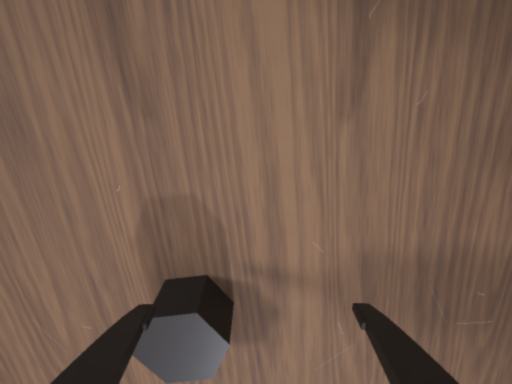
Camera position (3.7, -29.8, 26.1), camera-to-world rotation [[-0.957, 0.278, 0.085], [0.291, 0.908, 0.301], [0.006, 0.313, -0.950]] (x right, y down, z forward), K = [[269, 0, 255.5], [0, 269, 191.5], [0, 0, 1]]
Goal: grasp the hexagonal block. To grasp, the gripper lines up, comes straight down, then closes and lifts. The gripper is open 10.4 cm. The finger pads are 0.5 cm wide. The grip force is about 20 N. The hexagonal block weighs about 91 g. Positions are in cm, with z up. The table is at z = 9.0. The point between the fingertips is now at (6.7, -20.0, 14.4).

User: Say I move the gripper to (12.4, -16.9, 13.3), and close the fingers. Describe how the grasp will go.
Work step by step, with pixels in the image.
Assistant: Open fingertips: (97, 355) and (264, 354)
Their height above the table: 4.3 cm
Way in: clear.
Between the pads: nothing. They close 0.5 cm short of it.
Answer: The fingers miss it, and close on air.

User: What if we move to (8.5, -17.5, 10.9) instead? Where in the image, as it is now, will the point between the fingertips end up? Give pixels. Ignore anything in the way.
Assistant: (239, 305)

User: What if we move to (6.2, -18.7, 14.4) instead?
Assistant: (268, 322)

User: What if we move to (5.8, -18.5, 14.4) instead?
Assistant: (277, 323)

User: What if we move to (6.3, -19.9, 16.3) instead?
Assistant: (262, 334)

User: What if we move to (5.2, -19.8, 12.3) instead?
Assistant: (278, 277)

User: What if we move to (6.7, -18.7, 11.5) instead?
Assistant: (260, 289)

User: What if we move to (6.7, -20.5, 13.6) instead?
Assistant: (251, 289)

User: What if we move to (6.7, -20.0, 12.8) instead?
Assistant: (254, 286)
